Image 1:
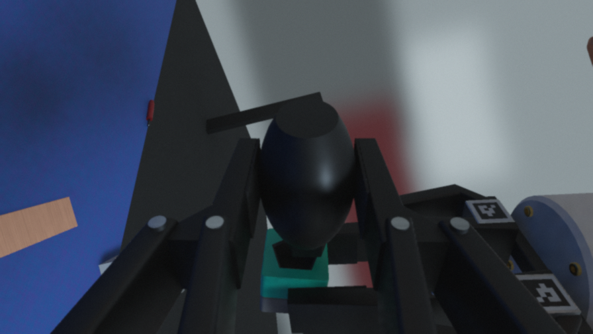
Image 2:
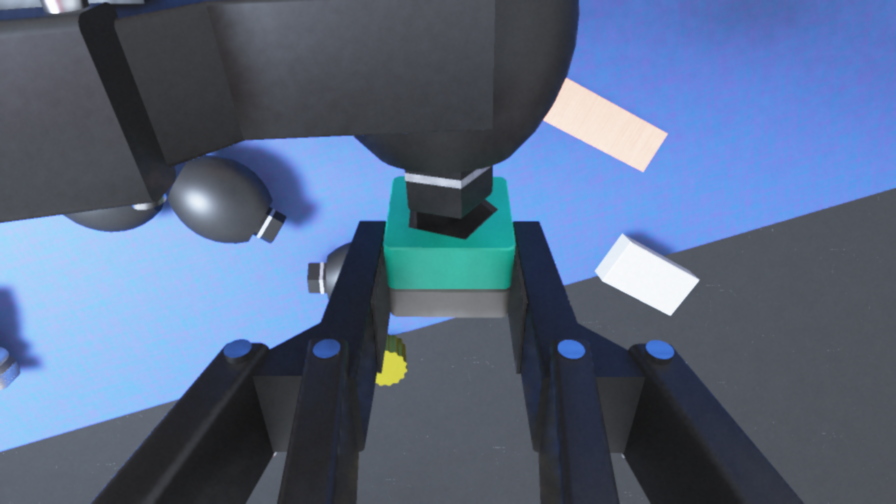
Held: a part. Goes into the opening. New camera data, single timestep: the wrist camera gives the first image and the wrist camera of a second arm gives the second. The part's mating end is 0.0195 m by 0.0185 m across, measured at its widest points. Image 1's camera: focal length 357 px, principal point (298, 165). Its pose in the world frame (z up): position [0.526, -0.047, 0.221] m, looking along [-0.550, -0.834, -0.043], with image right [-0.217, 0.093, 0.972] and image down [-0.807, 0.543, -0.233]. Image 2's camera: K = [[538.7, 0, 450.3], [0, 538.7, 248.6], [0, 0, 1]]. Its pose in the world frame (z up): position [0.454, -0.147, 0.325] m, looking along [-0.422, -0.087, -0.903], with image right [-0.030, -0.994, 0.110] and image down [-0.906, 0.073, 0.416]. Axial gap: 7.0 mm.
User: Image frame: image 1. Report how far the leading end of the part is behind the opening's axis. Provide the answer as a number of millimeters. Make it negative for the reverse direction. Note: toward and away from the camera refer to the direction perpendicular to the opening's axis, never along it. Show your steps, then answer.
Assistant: Image 1: tip at (306, 242), opening at (296, 252)
Image 2: tip at (446, 196), opening at (449, 209)
Let g be the gap along the axis, d the offset away from image 1's camera, and s the offset to the right in image 1
s ≈ 4.2 mm
In image 1 it looks 4.6 mm out along the axis: 0.69 g + 0.72 d - 0.01 s = 4.6
In image 2 it looks -0.6 mm across the axis (right is positive): 1.0 d - 0.08 s = -0.6
Solving: g = 7.0 mm, d = -0.3 mm
Answer: -0.3
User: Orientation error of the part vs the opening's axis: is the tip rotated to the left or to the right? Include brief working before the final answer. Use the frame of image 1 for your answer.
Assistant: Tip at (306, 242)
50 mm back along its center line: (307, 142)
If it were straight, that would be at (320, 141)
The difference has a component of 13.2 px to the left
At about 2.82 px/mm, that's 13.2 / 2.82 = 4.7 mm
Its rear end leans asin(4.7 / 50) = 5° that way, so its tip points to the right
Answer: right
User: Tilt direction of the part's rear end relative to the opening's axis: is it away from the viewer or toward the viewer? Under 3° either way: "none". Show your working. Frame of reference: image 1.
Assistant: If it were straight, the part would be seen about 45° from end-on
It's seen about 43° from end-on
Its rear end leans 45 - 43 = 2° toward the viewer, so its tip points away from the viewer
Answer: none
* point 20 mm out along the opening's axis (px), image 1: (300, 218)
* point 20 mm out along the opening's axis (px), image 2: (449, 135)
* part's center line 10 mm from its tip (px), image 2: (445, 155)
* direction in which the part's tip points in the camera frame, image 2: [0.03, 0.80, 0.60]
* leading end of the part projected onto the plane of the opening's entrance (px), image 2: (446, 220)
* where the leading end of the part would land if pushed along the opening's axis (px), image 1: (305, 254)
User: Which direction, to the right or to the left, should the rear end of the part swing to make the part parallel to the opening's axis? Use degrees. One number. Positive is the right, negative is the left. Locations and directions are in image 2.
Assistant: 2
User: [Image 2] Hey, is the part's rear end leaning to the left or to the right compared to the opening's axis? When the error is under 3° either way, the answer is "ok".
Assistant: ok
